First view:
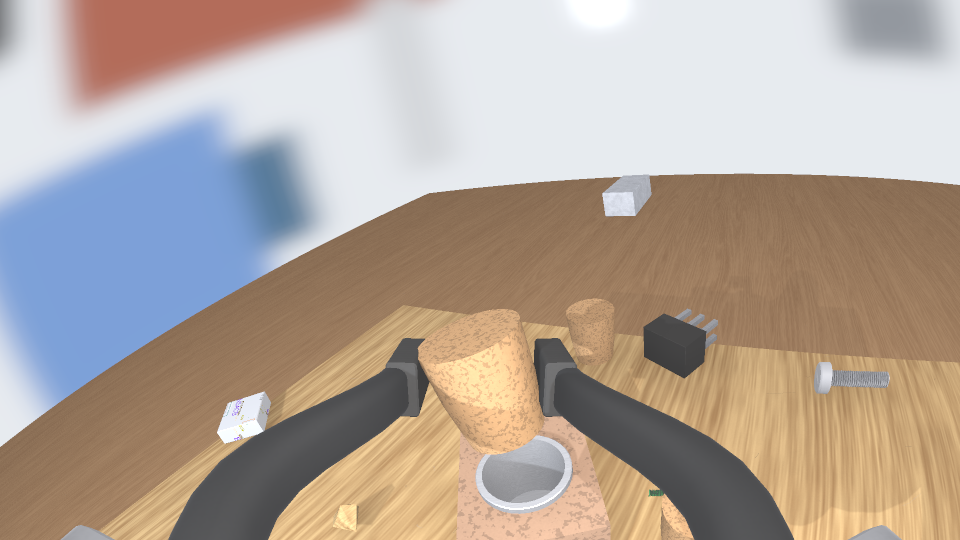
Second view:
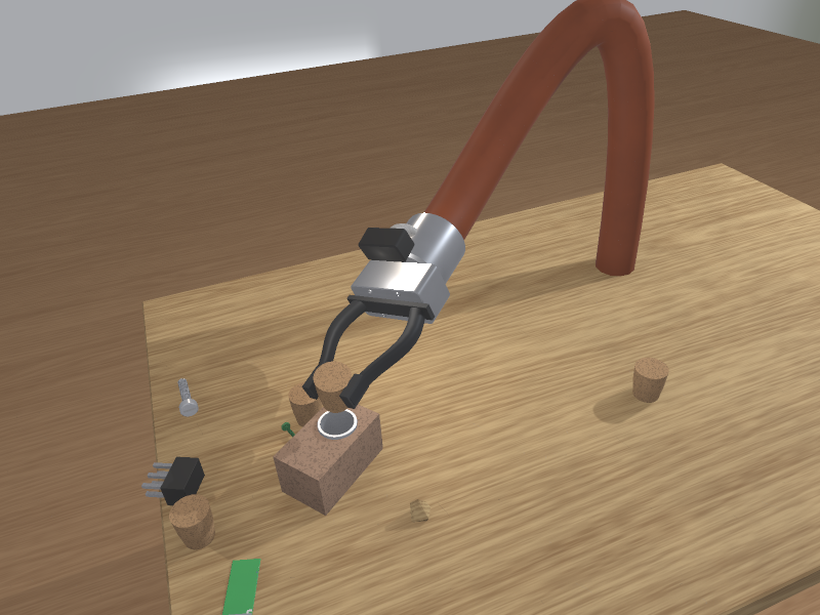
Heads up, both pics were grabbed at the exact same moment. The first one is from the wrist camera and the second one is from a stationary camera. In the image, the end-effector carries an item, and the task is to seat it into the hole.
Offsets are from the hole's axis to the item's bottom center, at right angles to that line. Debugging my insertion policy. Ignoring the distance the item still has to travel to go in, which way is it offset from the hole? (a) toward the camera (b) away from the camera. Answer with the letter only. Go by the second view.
b
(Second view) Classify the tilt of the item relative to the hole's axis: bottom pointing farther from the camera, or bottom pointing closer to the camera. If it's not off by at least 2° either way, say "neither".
farther
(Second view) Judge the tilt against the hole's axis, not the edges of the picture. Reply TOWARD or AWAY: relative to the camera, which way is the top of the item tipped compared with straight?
TOWARD
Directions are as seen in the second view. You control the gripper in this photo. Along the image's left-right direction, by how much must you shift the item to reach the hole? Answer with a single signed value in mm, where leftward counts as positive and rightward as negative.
+3 mm
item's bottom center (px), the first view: (506, 427)
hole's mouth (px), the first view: (522, 469)
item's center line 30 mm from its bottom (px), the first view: (474, 353)
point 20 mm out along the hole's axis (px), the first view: (513, 434)
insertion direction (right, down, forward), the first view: [0.23, 0.90, 0.38]
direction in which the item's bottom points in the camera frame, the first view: [0.34, 0.91, 0.23]
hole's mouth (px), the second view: (337, 422)
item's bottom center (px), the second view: (336, 400)
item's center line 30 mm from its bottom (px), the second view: (333, 381)
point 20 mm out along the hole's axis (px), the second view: (334, 406)
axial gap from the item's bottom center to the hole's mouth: 27 mm
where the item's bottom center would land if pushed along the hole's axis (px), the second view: (340, 421)
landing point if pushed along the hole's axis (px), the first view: (519, 474)
